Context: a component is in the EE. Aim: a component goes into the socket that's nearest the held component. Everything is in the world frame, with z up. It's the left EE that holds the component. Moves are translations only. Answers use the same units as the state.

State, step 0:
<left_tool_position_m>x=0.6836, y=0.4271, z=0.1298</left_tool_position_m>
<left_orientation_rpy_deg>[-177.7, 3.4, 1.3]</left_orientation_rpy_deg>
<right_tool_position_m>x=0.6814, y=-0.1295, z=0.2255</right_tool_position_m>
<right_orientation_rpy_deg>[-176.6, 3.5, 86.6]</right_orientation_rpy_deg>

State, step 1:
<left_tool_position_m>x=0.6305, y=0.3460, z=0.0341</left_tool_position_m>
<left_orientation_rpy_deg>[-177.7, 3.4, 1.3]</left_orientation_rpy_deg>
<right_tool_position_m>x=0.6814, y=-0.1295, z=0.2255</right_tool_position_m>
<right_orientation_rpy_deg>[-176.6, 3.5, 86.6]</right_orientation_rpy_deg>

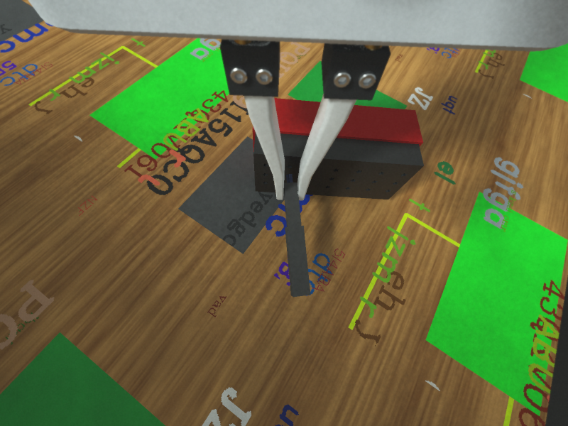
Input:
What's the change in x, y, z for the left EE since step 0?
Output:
x=-0.0531, y=-0.0811, z=-0.0957
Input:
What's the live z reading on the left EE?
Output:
0.0341
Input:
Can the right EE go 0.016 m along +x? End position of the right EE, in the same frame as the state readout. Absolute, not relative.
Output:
x=0.6974, y=-0.1295, z=0.2255
